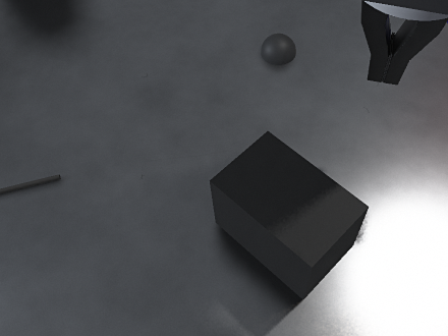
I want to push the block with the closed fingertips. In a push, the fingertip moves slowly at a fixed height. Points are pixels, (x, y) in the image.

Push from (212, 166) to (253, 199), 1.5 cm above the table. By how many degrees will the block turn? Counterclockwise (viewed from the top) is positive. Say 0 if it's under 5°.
0
